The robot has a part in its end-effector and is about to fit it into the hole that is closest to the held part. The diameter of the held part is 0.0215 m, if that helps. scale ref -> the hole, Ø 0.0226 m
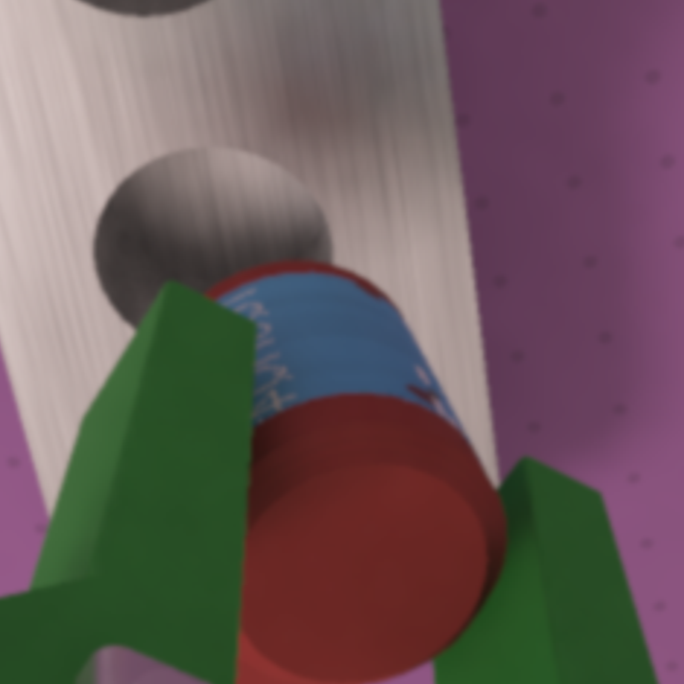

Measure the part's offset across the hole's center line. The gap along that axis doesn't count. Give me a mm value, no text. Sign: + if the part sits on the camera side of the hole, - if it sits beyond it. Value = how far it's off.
2.4
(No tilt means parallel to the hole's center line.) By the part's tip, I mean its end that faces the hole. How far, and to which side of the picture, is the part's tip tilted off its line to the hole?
10.4° to the left
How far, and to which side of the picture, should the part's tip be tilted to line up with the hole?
10.4° to the right
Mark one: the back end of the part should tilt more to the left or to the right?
left
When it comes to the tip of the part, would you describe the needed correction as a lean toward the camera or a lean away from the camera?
Toward
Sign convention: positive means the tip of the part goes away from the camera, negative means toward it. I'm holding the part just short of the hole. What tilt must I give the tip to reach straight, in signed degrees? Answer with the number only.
-5.7
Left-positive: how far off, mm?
-6.8 mm
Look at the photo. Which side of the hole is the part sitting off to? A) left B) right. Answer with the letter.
B
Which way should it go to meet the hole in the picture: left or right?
Left
